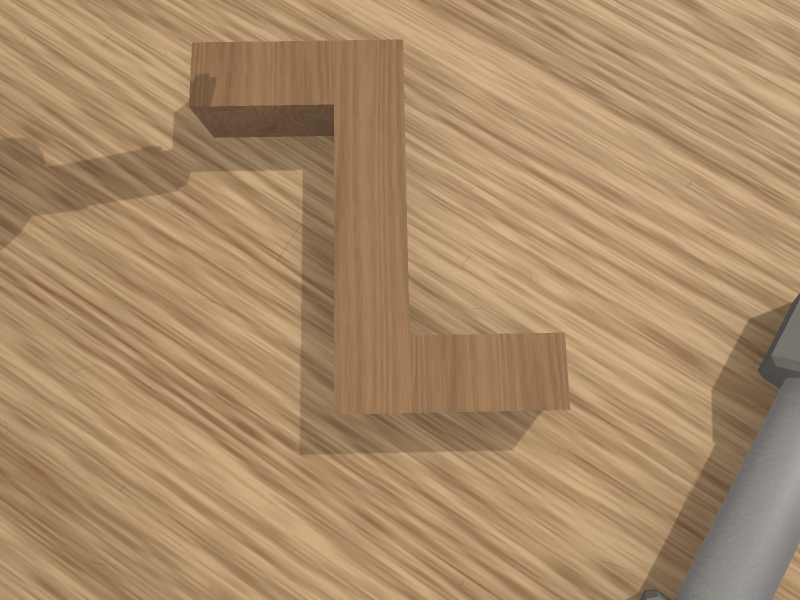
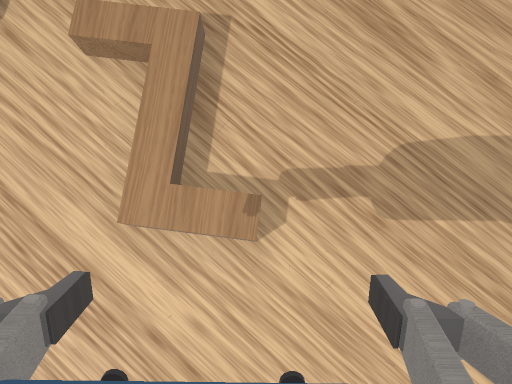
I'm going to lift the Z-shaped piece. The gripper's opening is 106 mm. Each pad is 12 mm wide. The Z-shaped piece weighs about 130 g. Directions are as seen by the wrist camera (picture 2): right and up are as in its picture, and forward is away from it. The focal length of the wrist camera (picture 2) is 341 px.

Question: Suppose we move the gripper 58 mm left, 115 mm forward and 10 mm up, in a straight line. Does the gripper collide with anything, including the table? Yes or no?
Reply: Yes

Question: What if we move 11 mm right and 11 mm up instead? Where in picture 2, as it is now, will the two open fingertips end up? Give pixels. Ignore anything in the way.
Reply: (119, 256) and (396, 259)

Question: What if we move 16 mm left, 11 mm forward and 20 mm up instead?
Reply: (65, 231) and (321, 233)

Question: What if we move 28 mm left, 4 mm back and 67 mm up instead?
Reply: (12, 107) and (297, 110)

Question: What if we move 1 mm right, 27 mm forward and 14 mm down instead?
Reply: (123, 298) and (352, 301)

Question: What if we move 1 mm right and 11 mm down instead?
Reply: (93, 315) and (370, 318)

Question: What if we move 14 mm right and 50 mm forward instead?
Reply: (163, 259) and (364, 261)

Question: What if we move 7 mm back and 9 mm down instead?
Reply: (82, 316) and (375, 319)
